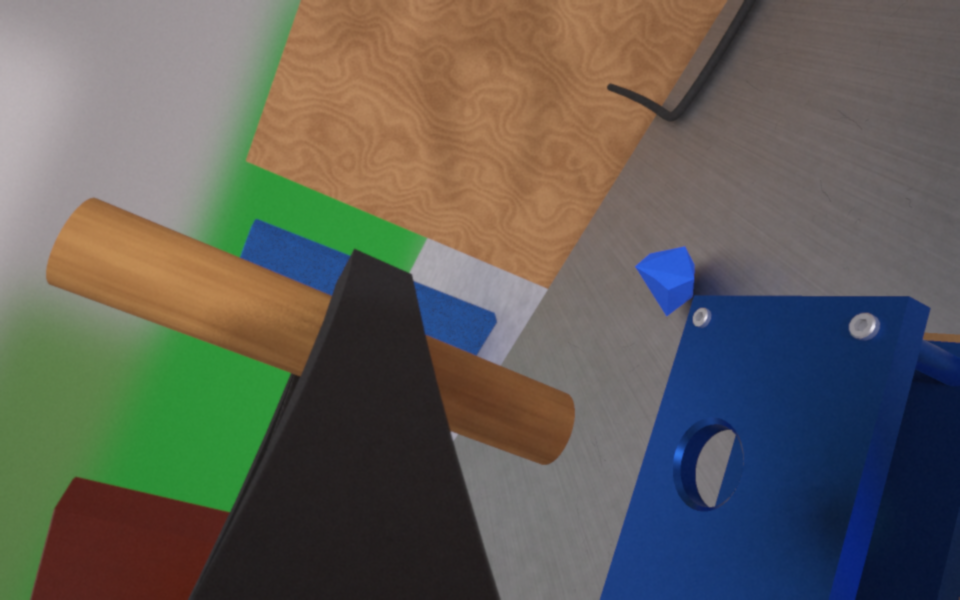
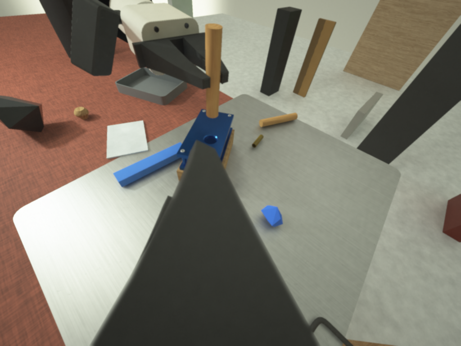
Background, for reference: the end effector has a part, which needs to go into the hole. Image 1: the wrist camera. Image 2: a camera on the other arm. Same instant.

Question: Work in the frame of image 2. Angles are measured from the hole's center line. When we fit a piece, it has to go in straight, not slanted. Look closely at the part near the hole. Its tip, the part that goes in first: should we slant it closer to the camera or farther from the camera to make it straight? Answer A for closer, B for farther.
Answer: A
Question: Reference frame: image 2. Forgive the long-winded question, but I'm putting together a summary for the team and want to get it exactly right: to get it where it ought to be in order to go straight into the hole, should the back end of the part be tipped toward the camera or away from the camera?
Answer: Away
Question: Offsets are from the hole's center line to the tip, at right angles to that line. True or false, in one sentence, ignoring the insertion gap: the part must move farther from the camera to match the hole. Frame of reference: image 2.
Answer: False, it must not move farther from the camera.
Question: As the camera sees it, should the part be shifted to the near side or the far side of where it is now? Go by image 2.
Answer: the near side
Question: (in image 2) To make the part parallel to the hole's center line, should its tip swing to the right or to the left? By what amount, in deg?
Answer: Right, 0.7°
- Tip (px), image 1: (553, 428)
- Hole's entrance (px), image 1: (705, 463)
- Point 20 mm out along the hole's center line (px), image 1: (624, 434)
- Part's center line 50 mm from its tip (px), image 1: (281, 322)
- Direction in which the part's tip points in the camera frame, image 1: [0.87, 0.39, 0.30]
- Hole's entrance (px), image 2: (210, 139)
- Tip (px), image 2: (212, 114)
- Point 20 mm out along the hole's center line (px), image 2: (210, 125)
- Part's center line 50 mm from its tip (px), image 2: (213, 67)
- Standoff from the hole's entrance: 33.7 mm
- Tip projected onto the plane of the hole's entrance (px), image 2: (212, 137)
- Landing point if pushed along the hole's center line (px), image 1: (696, 476)
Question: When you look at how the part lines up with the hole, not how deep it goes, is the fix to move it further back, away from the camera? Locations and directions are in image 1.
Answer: No
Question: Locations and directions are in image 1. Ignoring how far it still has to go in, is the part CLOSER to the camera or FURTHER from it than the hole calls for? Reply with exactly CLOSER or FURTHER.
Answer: FURTHER
